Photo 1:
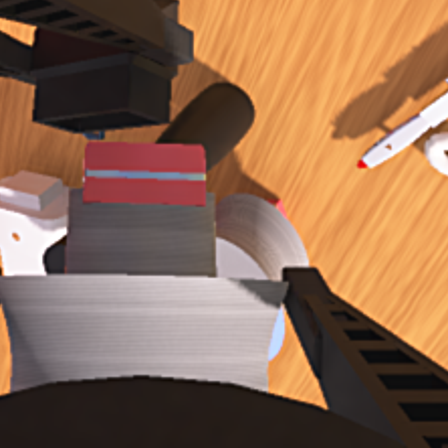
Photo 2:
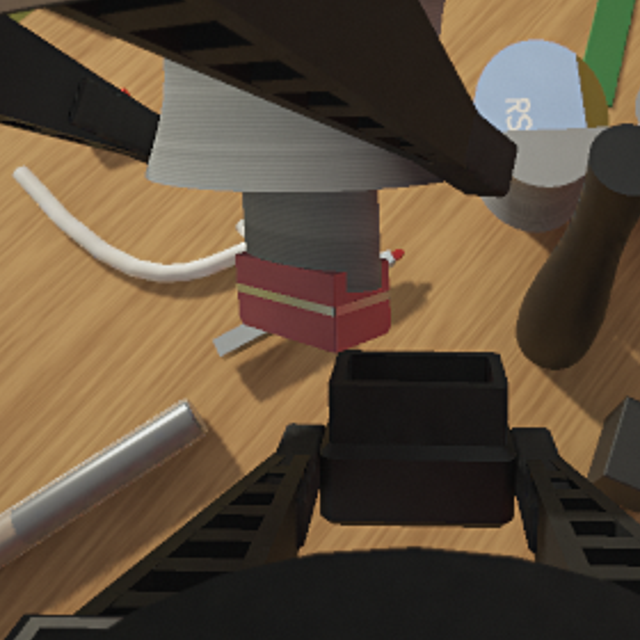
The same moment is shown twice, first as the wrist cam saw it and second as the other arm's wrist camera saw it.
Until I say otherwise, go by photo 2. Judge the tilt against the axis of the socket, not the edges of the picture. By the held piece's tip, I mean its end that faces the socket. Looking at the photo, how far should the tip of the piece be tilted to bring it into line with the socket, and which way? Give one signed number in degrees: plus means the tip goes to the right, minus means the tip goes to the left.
-3°
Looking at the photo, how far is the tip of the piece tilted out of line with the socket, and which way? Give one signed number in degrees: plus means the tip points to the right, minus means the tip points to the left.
3°
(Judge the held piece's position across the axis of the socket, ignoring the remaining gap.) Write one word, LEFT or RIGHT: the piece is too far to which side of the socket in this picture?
LEFT
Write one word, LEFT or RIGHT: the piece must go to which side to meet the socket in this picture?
RIGHT
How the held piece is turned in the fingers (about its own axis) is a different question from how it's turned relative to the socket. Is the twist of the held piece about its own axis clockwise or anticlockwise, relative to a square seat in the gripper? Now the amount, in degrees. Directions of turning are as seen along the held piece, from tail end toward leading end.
5° clockwise
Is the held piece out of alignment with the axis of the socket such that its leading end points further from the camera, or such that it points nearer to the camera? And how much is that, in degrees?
1° further
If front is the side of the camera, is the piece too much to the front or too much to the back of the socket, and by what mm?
Too much to the front, 4.8 mm.
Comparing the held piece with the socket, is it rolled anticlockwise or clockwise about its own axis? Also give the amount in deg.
41° clockwise
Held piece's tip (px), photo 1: (143, 149)
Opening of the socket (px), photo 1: (100, 122)
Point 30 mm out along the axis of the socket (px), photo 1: (91, 259)
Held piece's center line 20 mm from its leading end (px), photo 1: (141, 250)
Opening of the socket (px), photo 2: (418, 367)
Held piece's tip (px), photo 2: (313, 328)
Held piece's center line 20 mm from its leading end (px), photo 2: (306, 204)
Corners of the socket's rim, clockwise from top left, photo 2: (350, 354), (488, 356), (494, 382), (342, 380)
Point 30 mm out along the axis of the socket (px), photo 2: (421, 191)
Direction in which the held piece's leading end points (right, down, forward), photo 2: [0.03, 0.99, 0.16]
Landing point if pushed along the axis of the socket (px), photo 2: (313, 379)
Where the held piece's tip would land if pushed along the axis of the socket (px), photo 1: (144, 108)
